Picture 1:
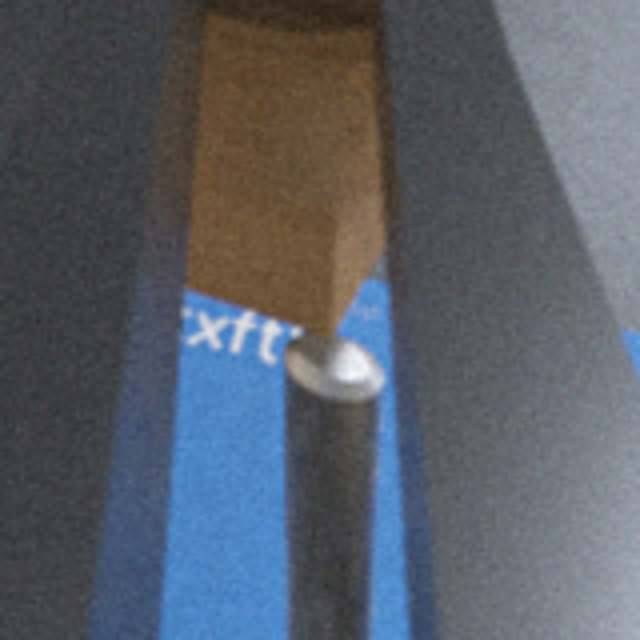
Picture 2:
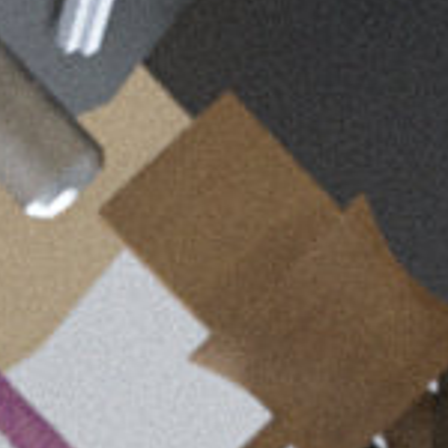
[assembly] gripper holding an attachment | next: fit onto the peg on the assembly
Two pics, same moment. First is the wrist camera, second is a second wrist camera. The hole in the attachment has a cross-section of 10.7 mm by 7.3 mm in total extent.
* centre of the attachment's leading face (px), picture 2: x=161, y=157
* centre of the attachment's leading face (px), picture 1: x=273, y=258

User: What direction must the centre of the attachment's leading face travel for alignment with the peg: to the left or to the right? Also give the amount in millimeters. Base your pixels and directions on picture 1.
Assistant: right, 5.5 mm

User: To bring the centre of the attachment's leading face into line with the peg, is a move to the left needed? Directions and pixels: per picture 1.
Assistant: no

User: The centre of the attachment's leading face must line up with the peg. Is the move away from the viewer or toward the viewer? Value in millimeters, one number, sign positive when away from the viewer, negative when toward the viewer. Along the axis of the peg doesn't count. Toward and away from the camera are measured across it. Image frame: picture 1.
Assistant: -9.7

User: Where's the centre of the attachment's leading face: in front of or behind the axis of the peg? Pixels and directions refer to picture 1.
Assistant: behind

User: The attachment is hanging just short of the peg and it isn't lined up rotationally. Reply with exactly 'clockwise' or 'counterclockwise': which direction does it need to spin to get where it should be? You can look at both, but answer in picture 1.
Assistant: clockwise

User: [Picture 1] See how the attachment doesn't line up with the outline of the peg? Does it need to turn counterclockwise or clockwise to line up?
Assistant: clockwise
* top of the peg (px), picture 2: x=75, y=190
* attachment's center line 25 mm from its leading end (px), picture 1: x=278, y=51
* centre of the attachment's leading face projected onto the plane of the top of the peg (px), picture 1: x=273, y=270

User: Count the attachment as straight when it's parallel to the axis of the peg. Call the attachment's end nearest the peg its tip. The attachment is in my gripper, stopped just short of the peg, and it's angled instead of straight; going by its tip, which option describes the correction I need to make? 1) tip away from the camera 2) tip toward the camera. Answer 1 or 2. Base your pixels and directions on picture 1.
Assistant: 1

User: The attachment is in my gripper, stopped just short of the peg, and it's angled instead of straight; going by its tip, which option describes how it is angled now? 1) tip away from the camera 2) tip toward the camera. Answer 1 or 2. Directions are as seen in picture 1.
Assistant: 2
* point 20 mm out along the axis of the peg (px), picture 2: x=217, y=340
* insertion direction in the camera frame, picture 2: [-0.68, -0.73, -0.09]
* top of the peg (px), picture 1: x=332, y=356

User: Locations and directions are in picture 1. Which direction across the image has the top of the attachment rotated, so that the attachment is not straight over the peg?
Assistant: Right

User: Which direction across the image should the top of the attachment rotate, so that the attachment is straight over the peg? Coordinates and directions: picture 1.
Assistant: Left
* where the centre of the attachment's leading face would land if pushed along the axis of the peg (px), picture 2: x=148, y=144
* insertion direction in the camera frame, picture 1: [0.00, 0.78, 0.62]
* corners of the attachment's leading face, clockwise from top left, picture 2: x=94, y=211, x=228, y=87, x=220, y=109, x=99, y=222
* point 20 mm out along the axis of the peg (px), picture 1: x=335, y=212
